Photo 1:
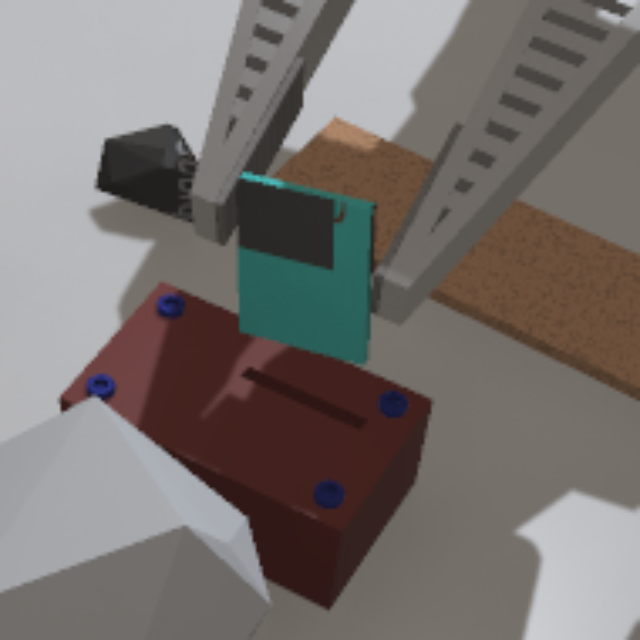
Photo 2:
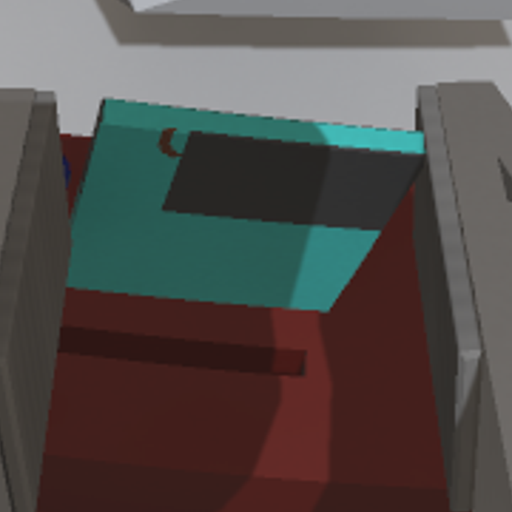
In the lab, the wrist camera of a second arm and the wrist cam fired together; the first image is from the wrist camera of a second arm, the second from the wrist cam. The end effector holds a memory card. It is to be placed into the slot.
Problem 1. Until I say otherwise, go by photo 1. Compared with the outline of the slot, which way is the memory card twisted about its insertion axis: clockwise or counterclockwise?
It's twisted counterclockwise.

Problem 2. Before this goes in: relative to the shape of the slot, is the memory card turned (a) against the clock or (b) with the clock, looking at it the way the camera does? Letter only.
a

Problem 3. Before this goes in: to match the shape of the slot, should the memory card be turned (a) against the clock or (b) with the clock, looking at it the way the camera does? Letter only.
b

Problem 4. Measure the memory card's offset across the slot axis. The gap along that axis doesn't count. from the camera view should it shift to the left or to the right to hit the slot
to the right

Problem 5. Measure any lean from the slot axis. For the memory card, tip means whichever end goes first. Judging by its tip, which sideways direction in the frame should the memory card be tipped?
Left

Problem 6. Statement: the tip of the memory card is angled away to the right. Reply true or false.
true

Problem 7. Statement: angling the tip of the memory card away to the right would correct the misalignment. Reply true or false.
false

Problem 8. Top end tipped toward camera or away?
away
